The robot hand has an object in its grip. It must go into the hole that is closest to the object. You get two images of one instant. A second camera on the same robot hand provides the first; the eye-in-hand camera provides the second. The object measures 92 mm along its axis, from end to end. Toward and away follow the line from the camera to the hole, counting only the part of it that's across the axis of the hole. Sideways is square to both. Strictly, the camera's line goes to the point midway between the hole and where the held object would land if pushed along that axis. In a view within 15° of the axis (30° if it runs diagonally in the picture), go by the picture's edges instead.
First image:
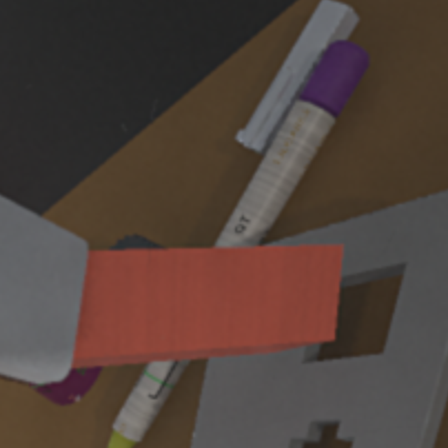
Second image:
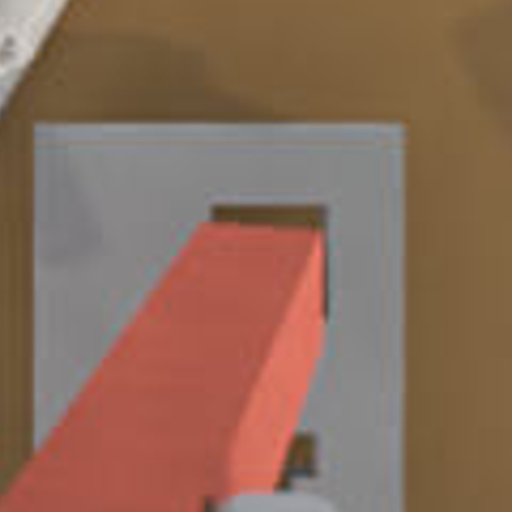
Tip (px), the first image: (304, 303)
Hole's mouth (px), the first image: (350, 316)
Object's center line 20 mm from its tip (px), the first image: (218, 307)
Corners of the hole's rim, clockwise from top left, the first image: (320, 281), (407, 261), (383, 353), (301, 363)
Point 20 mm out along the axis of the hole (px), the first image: (299, 287)
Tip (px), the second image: (261, 283)
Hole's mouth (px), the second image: (269, 262)
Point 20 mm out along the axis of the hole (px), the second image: (283, 287)
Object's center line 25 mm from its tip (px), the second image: (216, 372)
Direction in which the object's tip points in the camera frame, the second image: [0.27, -0.23, 0.93]
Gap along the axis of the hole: 13.7 mm
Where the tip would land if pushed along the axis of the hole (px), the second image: (254, 266)
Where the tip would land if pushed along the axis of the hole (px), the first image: (338, 321)
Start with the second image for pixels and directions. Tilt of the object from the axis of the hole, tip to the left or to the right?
Right
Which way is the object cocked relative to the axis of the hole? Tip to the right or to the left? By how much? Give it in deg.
16 degrees right
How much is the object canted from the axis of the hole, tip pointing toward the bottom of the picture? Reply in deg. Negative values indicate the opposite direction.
-13
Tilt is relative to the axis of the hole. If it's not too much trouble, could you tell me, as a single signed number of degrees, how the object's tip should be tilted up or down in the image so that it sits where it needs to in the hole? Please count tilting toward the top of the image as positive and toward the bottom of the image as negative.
-13°
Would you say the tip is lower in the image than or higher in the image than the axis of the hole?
Lower
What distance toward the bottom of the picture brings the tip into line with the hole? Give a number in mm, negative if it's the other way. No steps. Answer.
-0.6
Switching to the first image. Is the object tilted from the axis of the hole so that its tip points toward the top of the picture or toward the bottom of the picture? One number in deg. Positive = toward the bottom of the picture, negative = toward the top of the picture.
-20
